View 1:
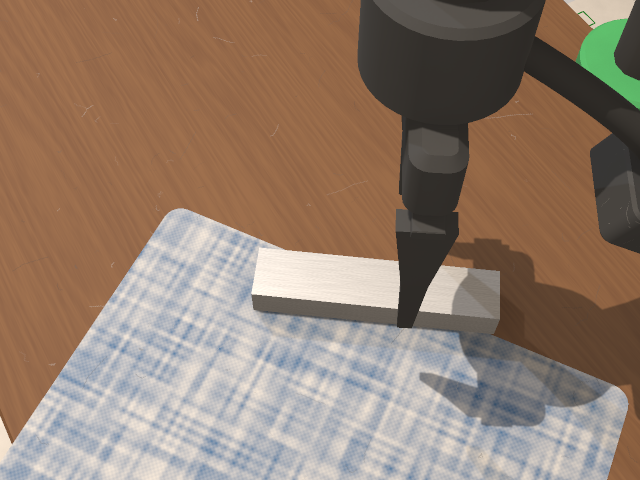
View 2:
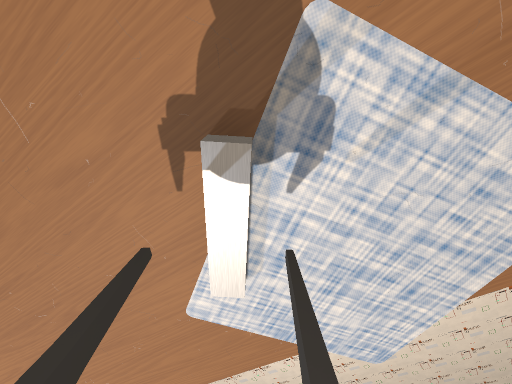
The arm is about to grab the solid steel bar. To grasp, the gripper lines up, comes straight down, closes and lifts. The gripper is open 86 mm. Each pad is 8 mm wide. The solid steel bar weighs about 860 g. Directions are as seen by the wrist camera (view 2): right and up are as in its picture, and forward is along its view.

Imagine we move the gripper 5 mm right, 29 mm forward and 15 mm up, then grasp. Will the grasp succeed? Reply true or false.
false

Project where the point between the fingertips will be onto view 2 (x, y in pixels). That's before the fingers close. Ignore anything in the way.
(231, 222)

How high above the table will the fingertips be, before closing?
24 mm

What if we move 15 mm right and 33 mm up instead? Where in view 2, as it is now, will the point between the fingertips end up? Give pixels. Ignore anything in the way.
(241, 200)

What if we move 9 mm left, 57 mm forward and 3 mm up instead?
(219, 230)
